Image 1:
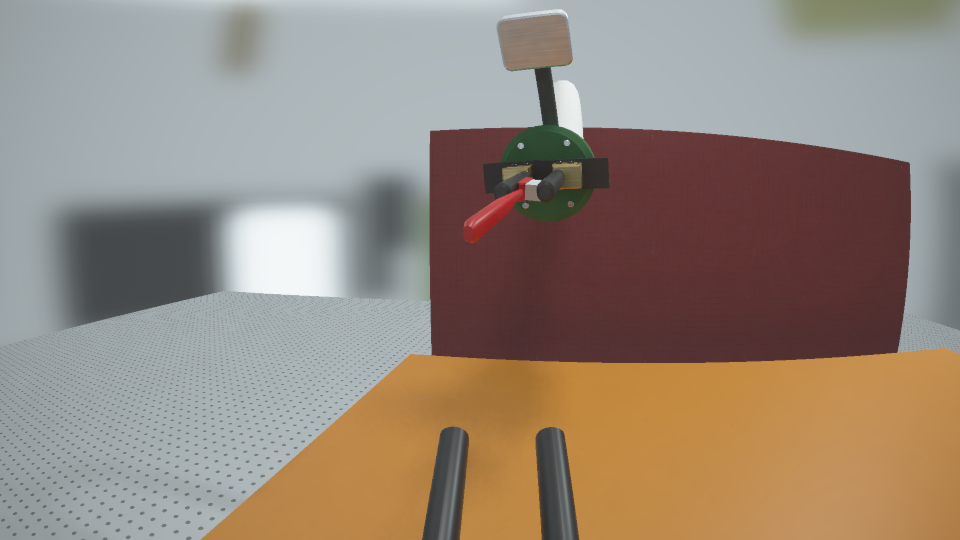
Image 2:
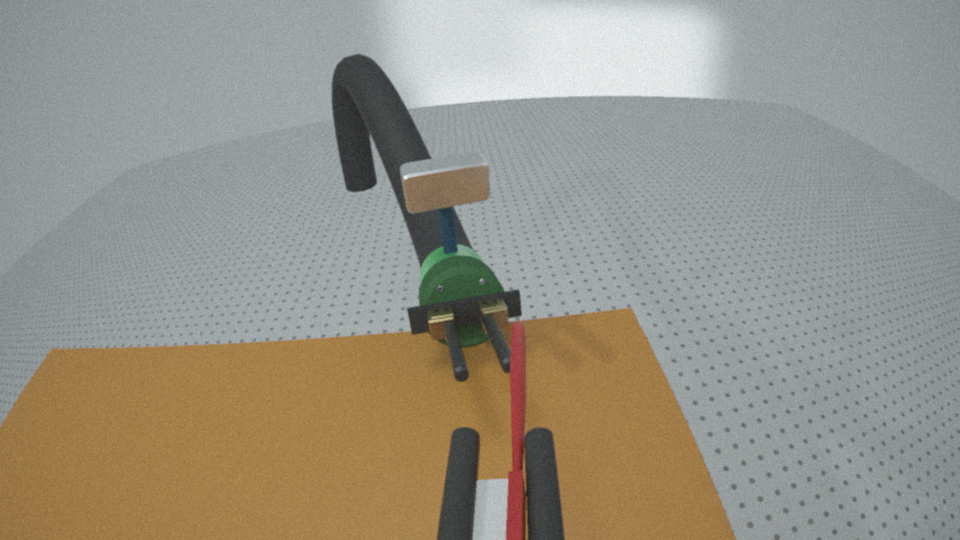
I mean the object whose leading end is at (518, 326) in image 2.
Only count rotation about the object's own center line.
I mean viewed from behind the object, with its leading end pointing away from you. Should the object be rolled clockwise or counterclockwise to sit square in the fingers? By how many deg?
clockwise, 8°
